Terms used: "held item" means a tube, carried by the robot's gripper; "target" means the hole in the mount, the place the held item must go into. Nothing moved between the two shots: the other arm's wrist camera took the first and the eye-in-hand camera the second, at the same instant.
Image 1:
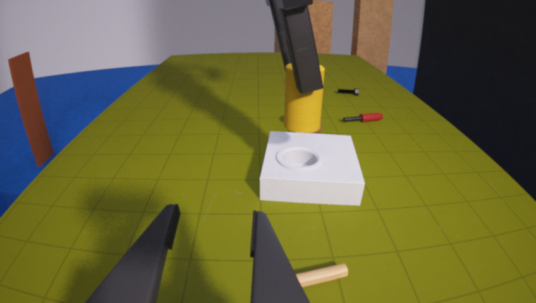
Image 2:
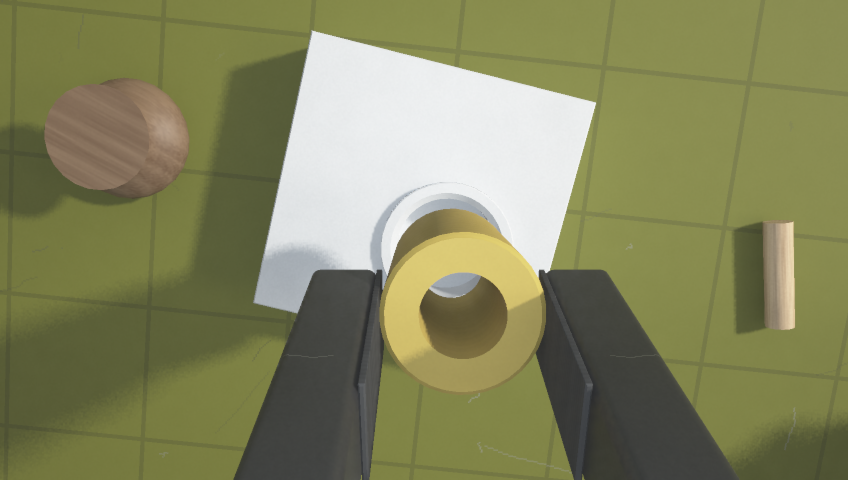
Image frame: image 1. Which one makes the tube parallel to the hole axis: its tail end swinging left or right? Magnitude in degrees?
Left, 0.1°
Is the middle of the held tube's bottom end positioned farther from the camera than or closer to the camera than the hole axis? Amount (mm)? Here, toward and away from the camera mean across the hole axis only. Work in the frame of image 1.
0 mm
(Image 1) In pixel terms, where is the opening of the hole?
(299, 156)
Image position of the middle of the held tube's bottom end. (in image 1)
(301, 125)
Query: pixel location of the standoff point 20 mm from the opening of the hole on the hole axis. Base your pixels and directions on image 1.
(301, 137)
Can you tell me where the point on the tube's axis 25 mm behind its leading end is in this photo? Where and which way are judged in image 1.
(303, 99)
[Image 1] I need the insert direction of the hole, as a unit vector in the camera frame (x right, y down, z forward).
[-0.01, 0.88, 0.48]
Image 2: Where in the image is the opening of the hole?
(447, 249)
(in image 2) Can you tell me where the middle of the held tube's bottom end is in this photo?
(451, 267)
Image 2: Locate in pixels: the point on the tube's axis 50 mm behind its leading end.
(461, 310)
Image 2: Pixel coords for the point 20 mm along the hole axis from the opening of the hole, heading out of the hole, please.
(449, 259)
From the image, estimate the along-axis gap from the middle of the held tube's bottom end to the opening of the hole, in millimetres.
33 mm
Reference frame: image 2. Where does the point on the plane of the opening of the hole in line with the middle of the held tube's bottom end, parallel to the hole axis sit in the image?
(447, 249)
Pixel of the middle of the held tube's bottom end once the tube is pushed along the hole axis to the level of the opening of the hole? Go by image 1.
(299, 156)
